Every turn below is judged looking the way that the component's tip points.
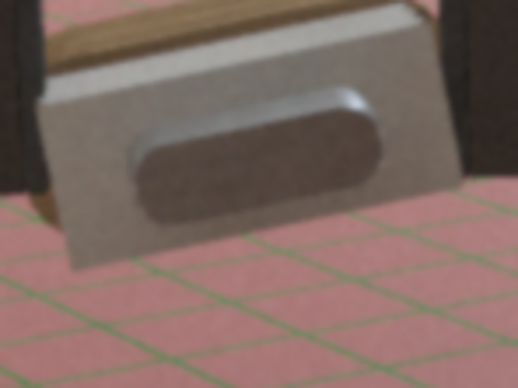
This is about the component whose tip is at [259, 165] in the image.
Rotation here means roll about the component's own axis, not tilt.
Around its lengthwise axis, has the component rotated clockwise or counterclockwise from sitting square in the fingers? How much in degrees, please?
clockwise, 10°
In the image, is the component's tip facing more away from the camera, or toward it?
toward
